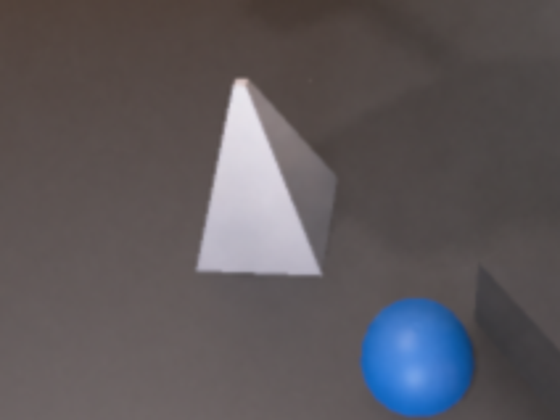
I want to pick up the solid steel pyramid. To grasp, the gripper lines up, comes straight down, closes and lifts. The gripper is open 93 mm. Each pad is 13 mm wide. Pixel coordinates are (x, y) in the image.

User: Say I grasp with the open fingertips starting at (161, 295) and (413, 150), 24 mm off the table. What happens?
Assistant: It slips out as the fingers close.
